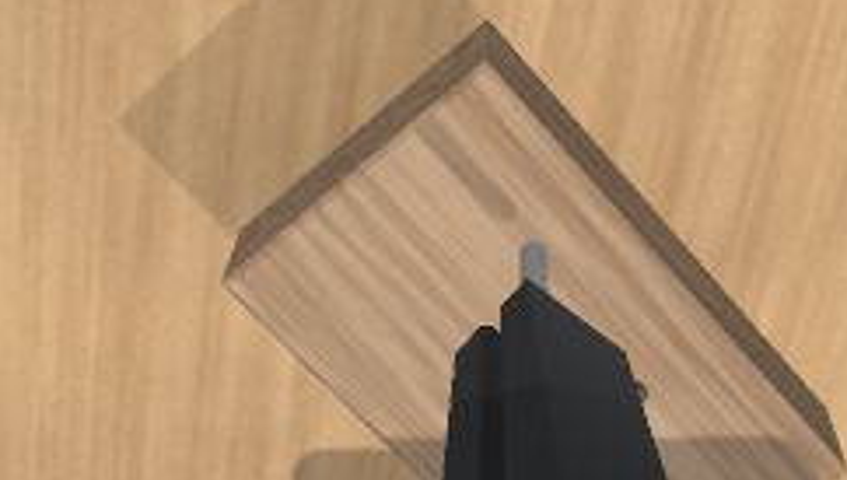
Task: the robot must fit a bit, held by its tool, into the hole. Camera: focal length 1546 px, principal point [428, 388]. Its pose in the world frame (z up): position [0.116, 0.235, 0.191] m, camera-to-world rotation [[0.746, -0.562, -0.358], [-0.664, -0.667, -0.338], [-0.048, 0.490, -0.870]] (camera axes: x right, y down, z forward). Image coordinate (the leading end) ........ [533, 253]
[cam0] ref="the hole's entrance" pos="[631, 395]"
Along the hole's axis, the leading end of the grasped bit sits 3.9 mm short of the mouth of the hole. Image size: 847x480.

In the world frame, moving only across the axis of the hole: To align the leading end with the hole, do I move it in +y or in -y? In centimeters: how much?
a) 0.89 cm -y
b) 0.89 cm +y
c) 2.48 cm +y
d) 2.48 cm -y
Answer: d
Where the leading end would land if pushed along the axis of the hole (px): [533, 240]
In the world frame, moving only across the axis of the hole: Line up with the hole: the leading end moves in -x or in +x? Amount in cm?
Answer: 0.42 cm -x
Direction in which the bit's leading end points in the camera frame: [0.05, -0.42, 0.91]
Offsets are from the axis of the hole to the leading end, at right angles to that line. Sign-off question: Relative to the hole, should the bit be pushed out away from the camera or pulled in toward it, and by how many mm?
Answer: Out away from the camera, 22.8 mm
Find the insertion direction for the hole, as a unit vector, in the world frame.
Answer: [0.00, 0.00, -1.00]
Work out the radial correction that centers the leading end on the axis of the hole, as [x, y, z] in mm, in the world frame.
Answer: [-4.2, -24.8, 0.0]
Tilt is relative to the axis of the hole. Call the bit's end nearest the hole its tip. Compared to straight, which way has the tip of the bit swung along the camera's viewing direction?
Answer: Away from the camera
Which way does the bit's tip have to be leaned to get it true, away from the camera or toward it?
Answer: Toward
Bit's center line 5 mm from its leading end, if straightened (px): [534, 271]
